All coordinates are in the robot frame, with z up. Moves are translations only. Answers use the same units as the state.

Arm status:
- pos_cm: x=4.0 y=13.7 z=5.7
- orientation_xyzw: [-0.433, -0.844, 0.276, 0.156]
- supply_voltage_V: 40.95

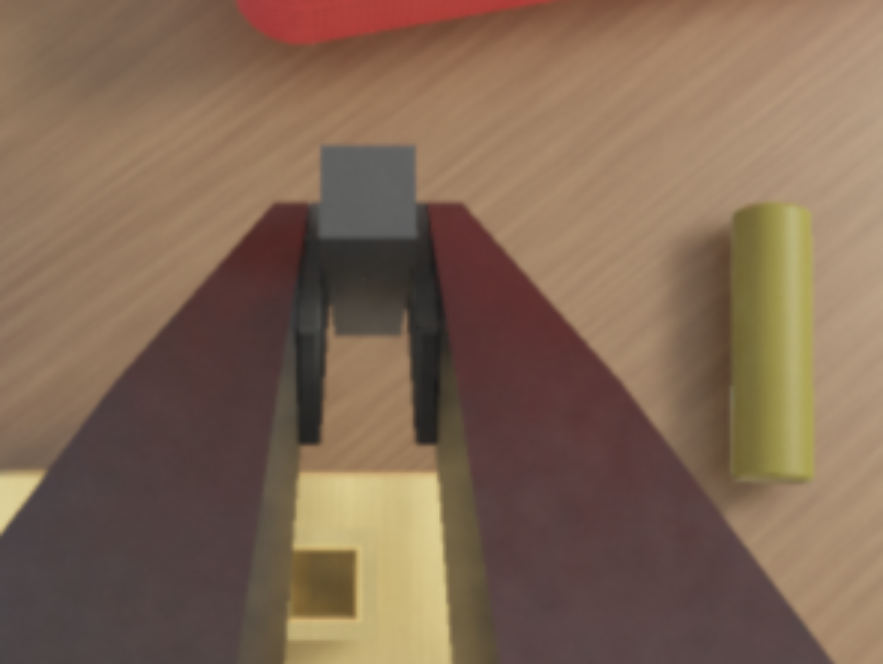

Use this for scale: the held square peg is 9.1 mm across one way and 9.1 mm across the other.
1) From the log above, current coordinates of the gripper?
x=4.0 y=13.7 z=5.7
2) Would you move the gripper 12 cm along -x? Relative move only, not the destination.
x=-12.0 y=0.0 z=0.0
